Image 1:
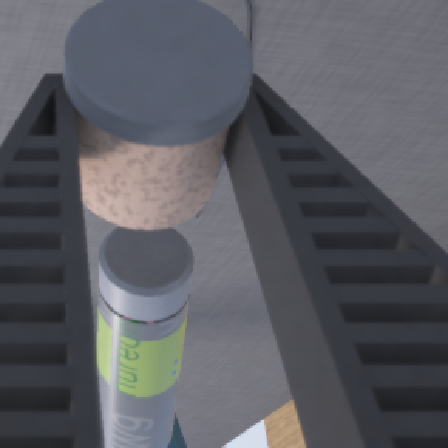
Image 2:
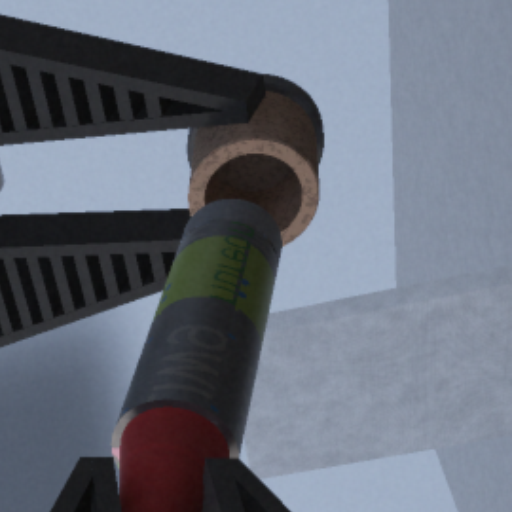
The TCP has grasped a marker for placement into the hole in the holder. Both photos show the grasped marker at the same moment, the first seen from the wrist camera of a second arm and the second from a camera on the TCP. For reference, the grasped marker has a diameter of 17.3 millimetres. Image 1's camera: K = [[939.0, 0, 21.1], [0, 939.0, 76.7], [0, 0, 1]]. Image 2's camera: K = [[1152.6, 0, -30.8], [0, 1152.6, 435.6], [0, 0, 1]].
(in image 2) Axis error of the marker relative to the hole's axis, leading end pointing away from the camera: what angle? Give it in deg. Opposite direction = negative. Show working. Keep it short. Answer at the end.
If it were straight, the marker would be seen about 28° from end-on
It's seen about 27° from end-on
Its rear end leans 28 - 27 = 1° closer to the camera, so its leading end points farther from the camera
Final answer: +1
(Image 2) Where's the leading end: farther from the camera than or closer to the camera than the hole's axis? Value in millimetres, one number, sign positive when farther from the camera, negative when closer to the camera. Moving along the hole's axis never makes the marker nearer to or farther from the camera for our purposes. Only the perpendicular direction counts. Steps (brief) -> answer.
Image 2: leading end at [232, 241], hole at [252, 198]
Image 1: leading end at [146, 253], hole at [140, 169]
Let g be the gap along the axis, d the offset away from image 2's camera, and s the offset to the right in image 2
s ≈ -3.3 mm
In image 2 it looks 7.4 mm out along the axis: 0.44 g + 0.9 d + 0.01 s = 7.4
In image 1 it looks 14.9 mm out along the axis: 0.62 g + 0.29 d - 0.73 s = 14.9
Solving: g = 21.1 mm, d = -2.1 mm
Final answer: -2.1
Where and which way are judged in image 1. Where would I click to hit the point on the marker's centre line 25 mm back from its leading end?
[140, 331]
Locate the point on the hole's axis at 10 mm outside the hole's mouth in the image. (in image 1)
[135, 204]
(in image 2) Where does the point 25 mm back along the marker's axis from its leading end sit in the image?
[212, 312]
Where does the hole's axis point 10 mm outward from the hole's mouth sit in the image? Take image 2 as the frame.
[252, 222]
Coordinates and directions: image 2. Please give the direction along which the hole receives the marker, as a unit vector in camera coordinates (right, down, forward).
[0.20, -0.61, 0.76]
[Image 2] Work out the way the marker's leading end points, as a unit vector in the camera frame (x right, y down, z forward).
[0.30, -0.58, 0.76]
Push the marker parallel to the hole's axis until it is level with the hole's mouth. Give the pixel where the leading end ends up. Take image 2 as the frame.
[235, 187]
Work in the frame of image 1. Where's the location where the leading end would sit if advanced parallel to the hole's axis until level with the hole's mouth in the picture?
[158, 183]
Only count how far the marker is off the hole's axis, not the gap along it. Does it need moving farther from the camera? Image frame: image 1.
Yes.
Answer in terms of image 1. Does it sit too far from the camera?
No.
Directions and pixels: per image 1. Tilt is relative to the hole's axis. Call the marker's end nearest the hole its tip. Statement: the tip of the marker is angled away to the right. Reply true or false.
false
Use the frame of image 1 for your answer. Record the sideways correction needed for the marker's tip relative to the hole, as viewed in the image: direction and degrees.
Right, 4°
